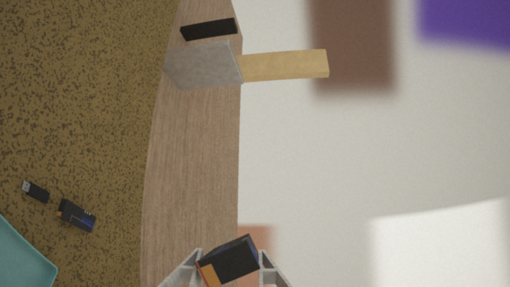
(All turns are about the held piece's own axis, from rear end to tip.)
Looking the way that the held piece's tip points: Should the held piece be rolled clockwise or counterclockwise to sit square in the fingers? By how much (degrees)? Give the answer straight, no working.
clockwise, 25 deg
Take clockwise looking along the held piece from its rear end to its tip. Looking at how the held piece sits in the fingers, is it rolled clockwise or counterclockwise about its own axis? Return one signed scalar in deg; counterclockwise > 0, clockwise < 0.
+25
